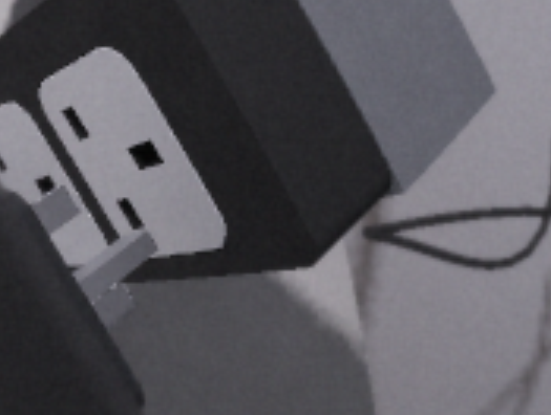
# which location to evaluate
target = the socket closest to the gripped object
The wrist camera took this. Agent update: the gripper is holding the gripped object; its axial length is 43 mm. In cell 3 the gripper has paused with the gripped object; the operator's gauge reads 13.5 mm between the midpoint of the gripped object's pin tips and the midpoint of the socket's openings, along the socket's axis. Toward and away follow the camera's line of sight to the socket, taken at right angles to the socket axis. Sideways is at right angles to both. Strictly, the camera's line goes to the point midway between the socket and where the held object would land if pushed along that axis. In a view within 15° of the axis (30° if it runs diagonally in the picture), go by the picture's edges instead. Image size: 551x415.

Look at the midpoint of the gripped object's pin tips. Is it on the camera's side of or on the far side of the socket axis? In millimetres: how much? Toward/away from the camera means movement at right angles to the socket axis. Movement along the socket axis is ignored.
5 mm to the camera's side
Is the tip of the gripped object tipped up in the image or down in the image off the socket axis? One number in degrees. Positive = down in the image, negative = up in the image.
0
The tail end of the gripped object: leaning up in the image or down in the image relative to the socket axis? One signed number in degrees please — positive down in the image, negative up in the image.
0
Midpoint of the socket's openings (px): [125, 161]
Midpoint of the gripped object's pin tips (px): [122, 243]
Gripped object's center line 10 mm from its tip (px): [81, 273]
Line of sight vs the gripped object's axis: 64°
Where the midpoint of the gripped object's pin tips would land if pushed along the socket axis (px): [172, 204]
